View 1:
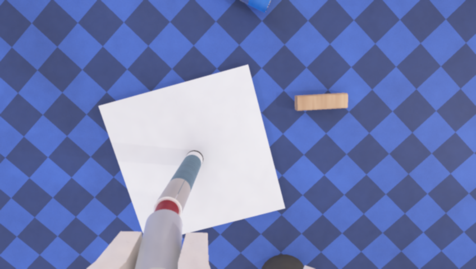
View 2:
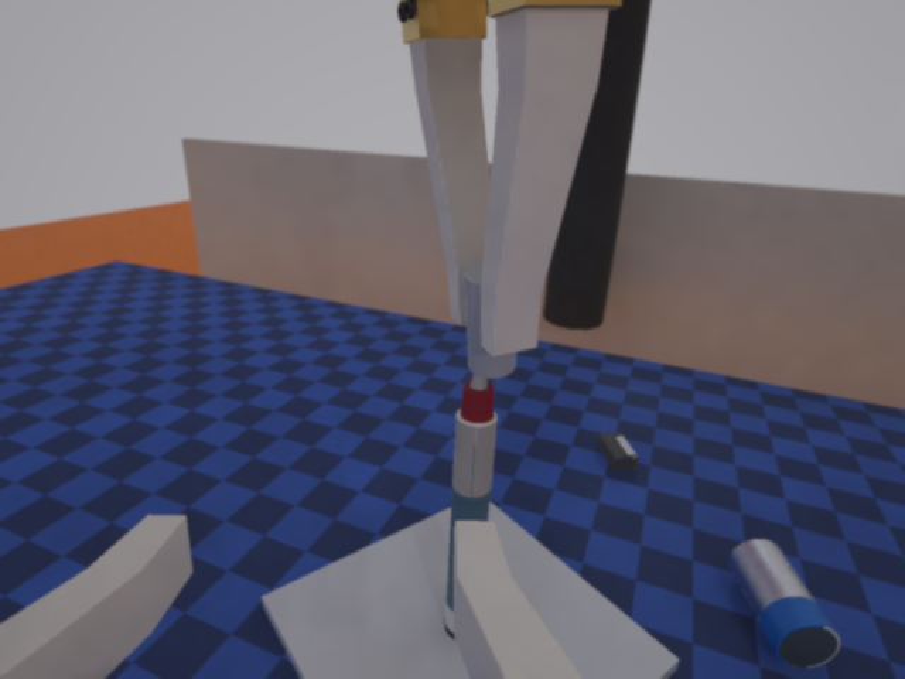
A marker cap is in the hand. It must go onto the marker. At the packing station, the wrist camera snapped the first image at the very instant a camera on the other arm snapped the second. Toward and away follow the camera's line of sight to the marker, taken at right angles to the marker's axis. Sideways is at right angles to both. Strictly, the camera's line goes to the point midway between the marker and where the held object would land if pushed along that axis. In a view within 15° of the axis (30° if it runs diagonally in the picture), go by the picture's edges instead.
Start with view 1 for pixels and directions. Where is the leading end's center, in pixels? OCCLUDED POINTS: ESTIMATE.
[164, 224]

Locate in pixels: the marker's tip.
[158, 228]

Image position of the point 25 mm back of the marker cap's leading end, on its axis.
[158, 264]

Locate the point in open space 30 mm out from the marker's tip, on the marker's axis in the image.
[137, 268]

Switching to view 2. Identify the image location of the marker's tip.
[480, 366]

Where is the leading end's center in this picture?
[492, 364]

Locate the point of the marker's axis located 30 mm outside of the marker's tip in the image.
[486, 284]

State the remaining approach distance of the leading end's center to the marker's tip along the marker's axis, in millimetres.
1.8 mm

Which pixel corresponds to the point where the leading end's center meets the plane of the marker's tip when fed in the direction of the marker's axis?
[491, 369]

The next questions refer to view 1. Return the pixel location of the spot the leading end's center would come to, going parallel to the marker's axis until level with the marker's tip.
[165, 222]

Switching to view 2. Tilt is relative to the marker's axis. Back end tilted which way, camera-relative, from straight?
Toward the camera.

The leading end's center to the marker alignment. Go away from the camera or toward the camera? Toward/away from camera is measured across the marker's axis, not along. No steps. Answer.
away

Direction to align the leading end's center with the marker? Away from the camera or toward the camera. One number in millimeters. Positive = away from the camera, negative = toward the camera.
1.7

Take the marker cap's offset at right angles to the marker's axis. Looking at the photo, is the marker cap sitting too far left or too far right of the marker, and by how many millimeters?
Too far right, 4.0 mm

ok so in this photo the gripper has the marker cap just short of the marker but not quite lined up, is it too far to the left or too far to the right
too far to the right

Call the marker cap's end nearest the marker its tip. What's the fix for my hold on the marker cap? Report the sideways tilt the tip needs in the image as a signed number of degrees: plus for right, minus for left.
-5°

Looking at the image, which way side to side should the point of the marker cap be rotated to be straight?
Left
